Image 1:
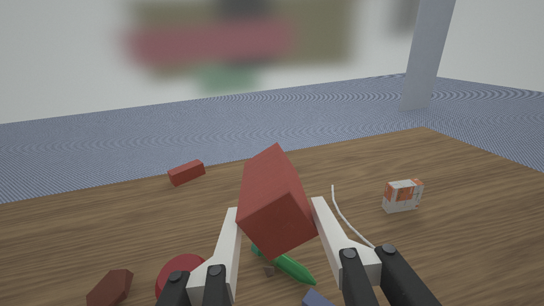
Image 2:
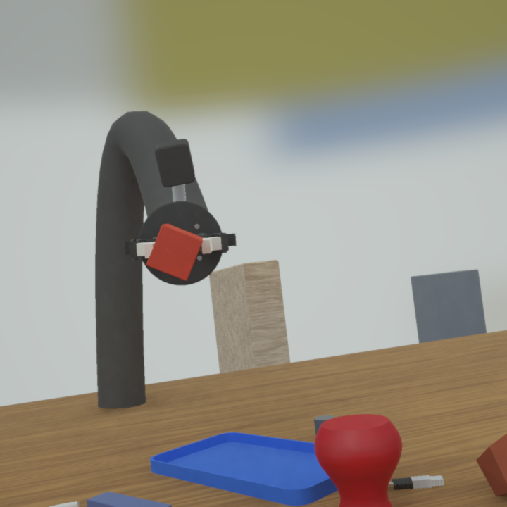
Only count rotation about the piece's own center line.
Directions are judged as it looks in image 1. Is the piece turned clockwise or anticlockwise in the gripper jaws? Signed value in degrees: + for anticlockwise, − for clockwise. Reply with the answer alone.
26
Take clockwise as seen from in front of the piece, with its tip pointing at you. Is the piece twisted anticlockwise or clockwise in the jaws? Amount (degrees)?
clockwise, 26°
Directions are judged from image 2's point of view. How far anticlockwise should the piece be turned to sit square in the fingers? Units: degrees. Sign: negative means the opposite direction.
26
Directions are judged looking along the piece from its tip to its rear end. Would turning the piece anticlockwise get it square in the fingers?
yes
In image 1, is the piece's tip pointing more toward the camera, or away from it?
away
